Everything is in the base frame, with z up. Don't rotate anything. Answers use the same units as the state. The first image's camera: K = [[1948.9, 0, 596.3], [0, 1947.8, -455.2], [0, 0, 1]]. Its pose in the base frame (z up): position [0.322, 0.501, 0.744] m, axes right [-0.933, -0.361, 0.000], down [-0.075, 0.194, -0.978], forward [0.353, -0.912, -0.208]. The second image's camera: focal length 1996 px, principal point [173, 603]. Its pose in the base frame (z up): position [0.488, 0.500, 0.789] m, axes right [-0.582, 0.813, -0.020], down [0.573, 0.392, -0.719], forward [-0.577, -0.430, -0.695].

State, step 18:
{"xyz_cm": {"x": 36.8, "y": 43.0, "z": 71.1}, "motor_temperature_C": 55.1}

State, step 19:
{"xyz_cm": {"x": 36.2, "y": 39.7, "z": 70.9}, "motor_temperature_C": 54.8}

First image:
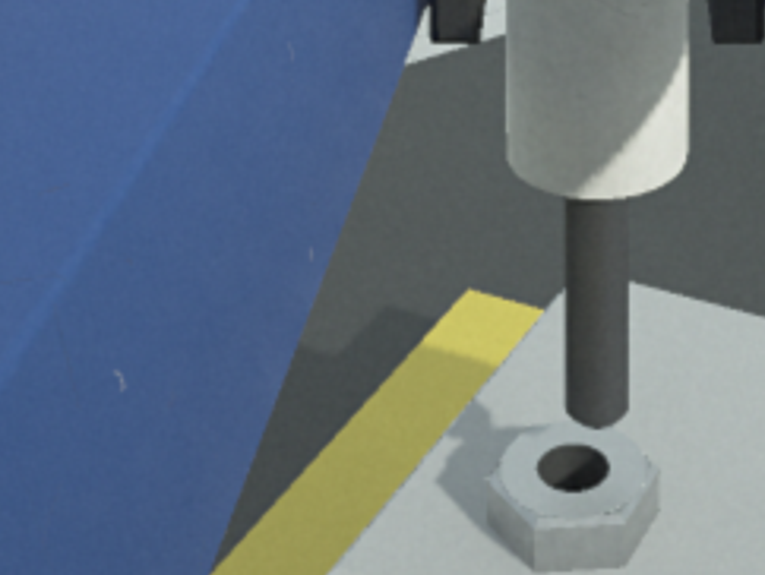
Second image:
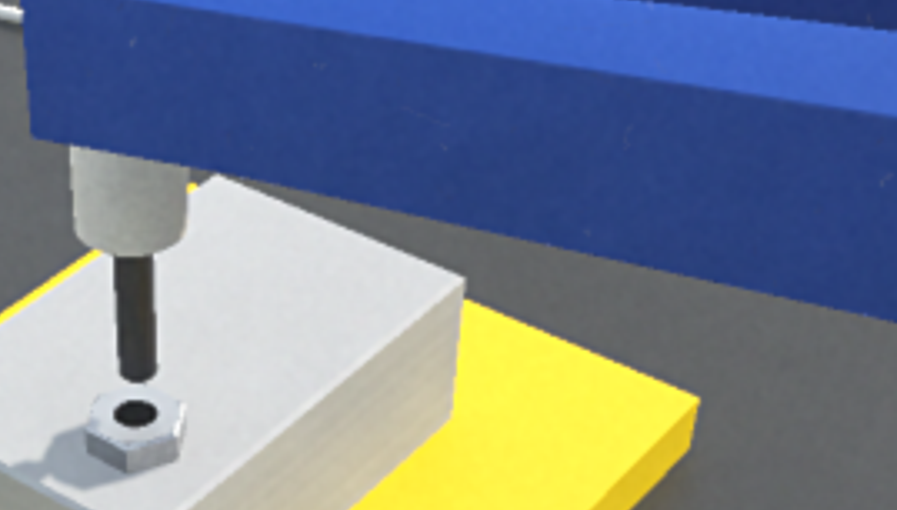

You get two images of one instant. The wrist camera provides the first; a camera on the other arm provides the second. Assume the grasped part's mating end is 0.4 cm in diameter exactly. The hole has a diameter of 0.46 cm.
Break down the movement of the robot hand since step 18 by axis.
{"x": -0.6, "y": -3.3, "z": -0.2}

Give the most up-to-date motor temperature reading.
54.8 C

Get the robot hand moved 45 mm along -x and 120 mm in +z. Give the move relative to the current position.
{"x": -4.5, "y": 0.0, "z": 12.0}
